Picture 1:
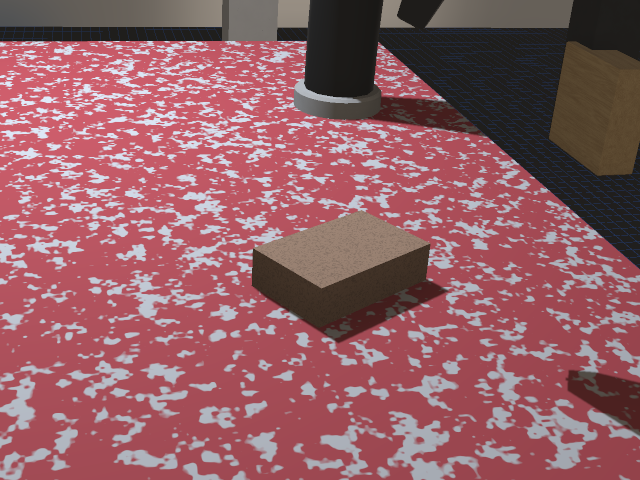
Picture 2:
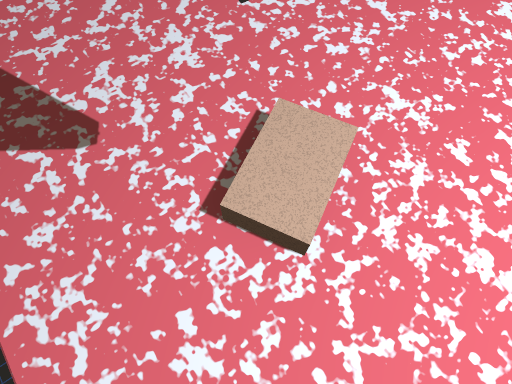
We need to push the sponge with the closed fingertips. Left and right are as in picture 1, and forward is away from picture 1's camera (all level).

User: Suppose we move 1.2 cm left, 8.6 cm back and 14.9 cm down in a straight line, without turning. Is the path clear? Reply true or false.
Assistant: true
